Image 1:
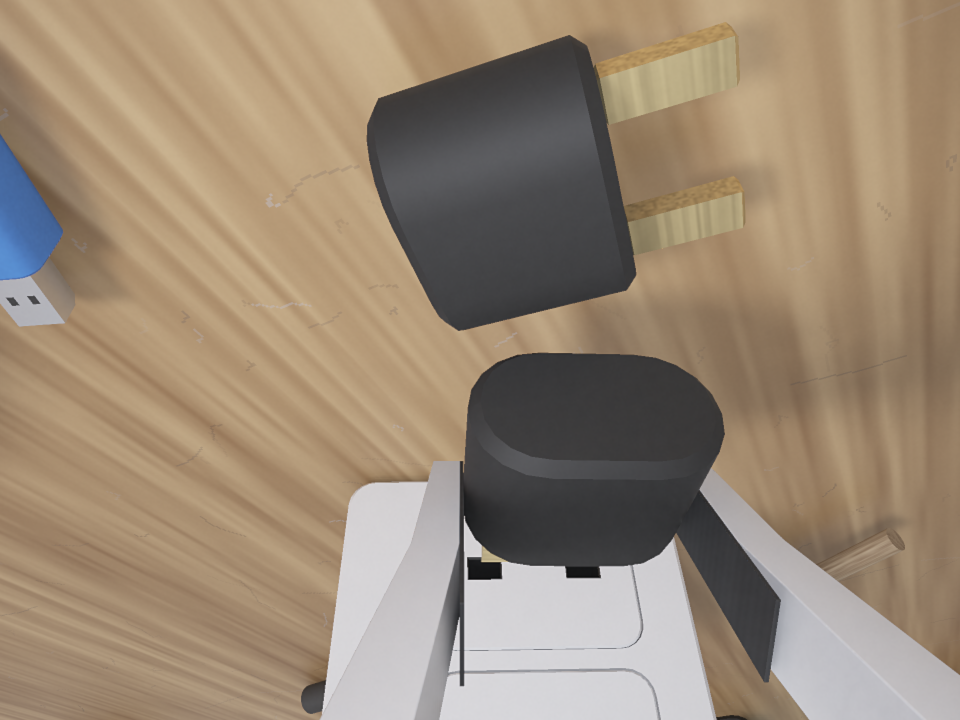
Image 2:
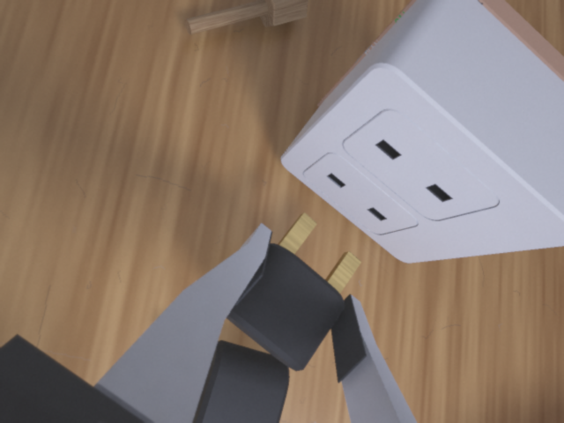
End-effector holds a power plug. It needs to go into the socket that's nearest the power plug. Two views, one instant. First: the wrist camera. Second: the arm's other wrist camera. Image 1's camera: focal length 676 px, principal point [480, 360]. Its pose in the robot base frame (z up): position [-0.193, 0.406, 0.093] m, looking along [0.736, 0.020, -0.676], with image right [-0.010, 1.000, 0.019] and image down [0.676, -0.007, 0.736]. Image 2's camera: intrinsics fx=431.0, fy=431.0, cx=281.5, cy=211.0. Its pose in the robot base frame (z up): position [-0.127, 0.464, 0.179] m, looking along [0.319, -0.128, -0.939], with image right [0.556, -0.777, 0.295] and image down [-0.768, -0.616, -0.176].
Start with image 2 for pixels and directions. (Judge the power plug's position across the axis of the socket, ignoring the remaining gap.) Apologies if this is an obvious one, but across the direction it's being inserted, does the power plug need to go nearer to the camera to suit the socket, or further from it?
further
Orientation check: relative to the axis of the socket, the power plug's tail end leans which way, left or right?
Left
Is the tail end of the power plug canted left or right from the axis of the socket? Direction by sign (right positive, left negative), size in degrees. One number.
-2.2
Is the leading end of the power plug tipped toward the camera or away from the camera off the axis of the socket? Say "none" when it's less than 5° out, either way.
none
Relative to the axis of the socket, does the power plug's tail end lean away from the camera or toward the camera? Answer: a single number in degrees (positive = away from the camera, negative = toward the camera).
-0.7
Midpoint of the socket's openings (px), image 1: [533, 567]
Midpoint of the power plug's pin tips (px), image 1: [555, 553]
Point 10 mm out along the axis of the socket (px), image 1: [536, 546]
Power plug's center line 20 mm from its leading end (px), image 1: [571, 498]
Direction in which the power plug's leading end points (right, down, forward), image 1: [-0.05, 0.68, 0.74]
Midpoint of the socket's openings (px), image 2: [356, 197]
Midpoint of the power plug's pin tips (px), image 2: [331, 237]
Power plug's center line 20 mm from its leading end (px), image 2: [300, 280]
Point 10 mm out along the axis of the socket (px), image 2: [344, 216]
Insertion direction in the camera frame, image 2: [0.56, -0.77, 0.32]
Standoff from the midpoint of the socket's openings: 2.34 cm
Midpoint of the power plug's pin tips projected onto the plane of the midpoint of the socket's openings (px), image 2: [362, 189]
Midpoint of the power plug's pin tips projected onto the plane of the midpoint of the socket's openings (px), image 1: [545, 604]
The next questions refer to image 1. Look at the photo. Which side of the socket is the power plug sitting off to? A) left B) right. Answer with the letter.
B
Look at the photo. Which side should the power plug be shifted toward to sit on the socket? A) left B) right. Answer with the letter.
A
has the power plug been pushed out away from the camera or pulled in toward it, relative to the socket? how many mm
pulled in toward the camera, 7.7 mm
